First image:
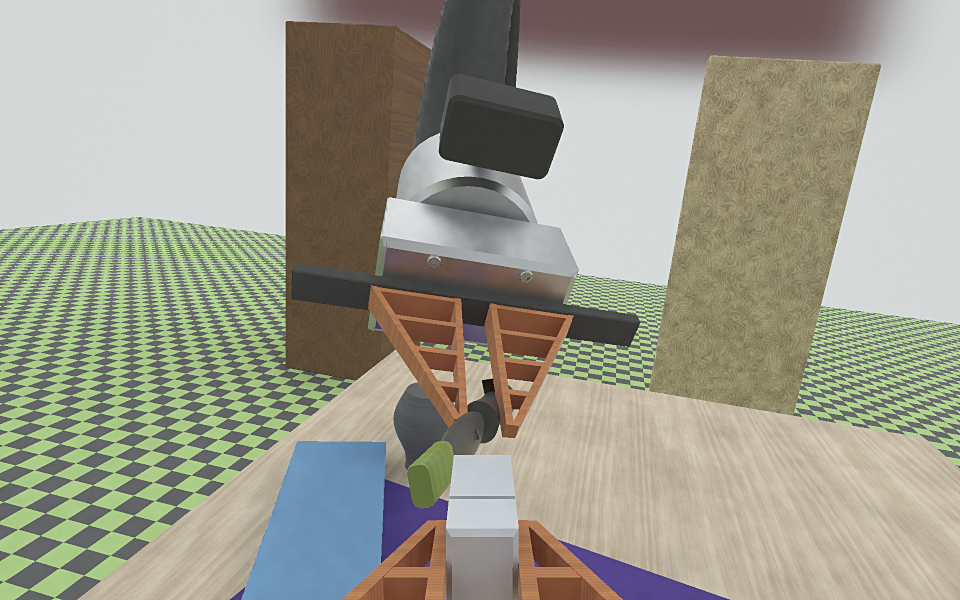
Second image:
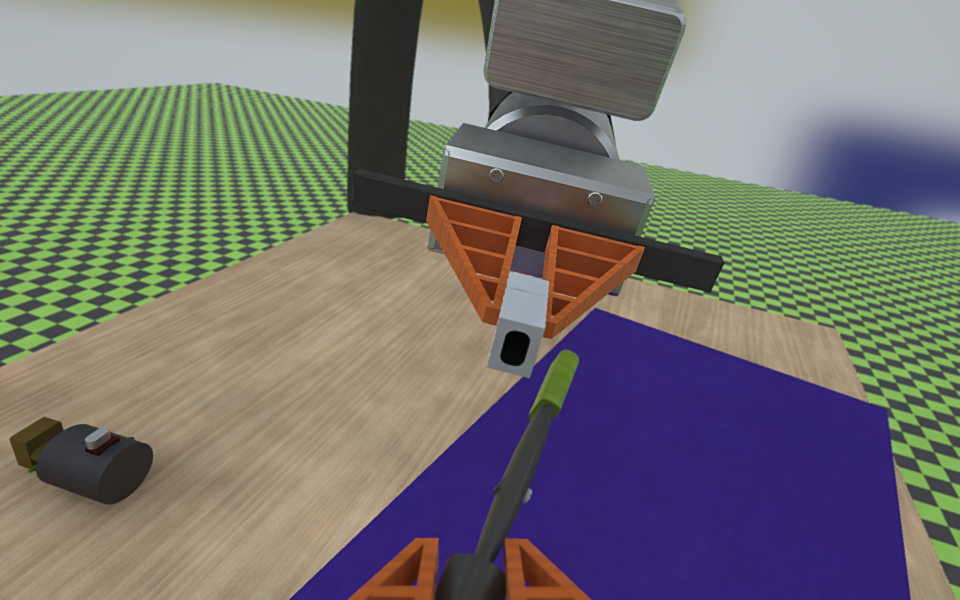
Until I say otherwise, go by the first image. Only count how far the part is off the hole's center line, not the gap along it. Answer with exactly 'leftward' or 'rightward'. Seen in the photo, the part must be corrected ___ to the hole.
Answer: rightward
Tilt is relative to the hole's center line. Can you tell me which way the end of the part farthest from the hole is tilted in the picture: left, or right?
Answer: Right
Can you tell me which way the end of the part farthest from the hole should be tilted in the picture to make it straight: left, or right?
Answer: Left
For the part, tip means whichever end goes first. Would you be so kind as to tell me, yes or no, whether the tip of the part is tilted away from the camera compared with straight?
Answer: No
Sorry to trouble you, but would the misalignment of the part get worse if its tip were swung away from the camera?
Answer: No
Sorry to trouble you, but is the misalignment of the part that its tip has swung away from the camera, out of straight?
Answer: No
